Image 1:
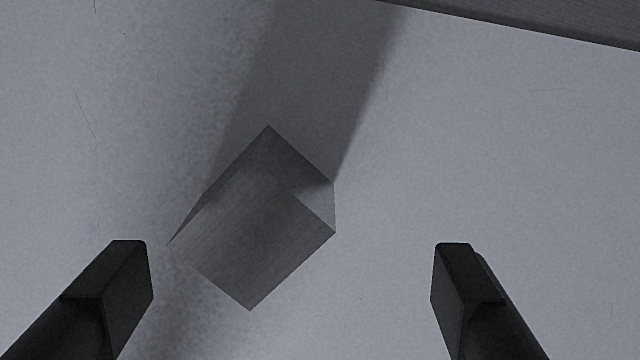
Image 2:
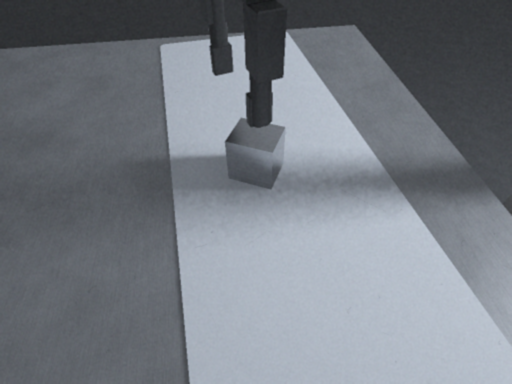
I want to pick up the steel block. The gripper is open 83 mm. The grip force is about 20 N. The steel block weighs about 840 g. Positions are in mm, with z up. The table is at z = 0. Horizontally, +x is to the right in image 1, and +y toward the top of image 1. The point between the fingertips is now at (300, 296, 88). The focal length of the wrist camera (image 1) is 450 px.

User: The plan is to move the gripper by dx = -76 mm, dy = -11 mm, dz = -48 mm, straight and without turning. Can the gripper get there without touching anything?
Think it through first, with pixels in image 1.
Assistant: Path of the gripper's tip: (290, 272) to (113, 229)
Height above the table: 88 mm to 39 mm
After 68 mm, a finger hits the steel block at (258, 215).
Answer: No.

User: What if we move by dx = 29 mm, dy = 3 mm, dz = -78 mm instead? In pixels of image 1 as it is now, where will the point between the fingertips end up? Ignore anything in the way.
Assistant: (366, 175)

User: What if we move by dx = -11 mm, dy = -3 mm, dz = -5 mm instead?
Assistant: (255, 271)

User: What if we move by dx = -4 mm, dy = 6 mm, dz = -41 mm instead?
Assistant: (288, 200)

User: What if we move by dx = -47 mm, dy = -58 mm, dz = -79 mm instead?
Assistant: (211, 287)

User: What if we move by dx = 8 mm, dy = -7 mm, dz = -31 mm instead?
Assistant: (318, 243)

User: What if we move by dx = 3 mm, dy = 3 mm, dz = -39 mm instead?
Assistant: (307, 209)

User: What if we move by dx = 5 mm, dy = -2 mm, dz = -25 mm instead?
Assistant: (309, 239)
